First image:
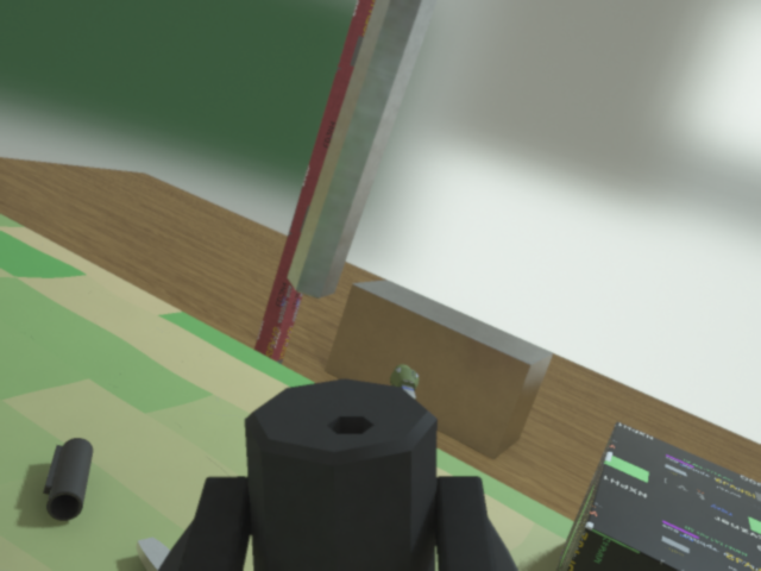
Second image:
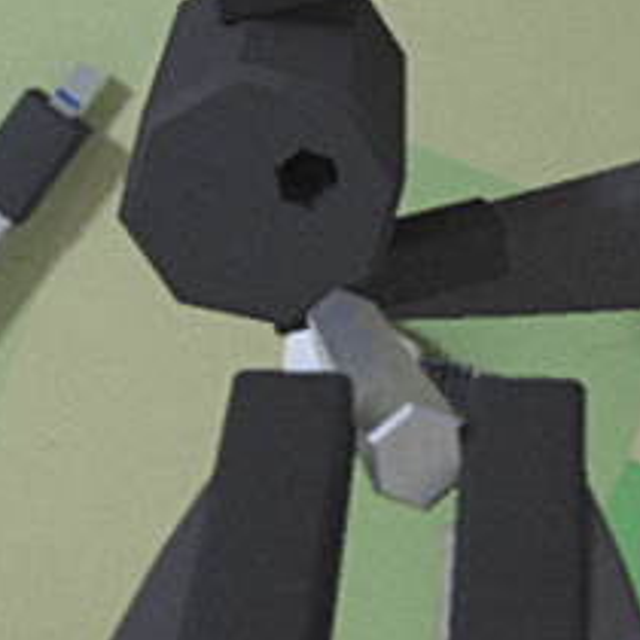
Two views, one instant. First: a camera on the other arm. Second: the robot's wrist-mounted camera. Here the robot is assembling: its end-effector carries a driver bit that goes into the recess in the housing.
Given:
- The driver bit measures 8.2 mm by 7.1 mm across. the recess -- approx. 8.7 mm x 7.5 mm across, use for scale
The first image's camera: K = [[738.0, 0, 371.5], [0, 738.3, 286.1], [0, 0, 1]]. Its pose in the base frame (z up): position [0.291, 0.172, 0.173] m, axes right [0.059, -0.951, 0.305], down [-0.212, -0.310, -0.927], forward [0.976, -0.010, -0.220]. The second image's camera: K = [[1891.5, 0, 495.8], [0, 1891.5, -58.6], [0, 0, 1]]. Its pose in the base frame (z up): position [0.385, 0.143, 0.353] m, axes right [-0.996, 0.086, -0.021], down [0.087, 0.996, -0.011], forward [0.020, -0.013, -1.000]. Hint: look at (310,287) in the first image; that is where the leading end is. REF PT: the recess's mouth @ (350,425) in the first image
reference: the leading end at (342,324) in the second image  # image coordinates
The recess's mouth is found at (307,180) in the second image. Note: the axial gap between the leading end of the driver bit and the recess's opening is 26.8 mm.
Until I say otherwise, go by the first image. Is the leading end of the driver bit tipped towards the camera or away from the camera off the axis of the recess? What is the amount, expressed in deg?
11 deg away
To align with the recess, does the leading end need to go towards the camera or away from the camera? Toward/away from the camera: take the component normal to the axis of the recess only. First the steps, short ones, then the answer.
The first image: leading end at (310,287), recess at (350,425)
The second image: leading end at (342,324), recess at (307,180)
Let g be the gap along the axis, d the offset away from the first image's camera, and s the offset to the right in the first image
s ≈ -6.3 mm
In the first image it looks 22.6 mm out along the axis: 0.91 g + 0.42 d + 0.01 s = 22.6
In the second image it looks 5.7 mm across the axis (right is positive): -0.94 d - 0.34 s = 5.7
Solving: g = 26.7 mm, d = -3.8 mm
=> Away
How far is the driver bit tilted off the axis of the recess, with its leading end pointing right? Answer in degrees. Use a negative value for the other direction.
-19
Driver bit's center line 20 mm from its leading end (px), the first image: (347,177)
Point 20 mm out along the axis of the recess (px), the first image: (348,319)
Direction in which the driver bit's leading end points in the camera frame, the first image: [-0.32, 0.86, 0.39]
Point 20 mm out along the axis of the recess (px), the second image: (298,253)
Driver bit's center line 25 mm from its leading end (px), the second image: (362,360)
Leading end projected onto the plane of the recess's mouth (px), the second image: (349,219)
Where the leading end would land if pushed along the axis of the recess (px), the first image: (315,435)
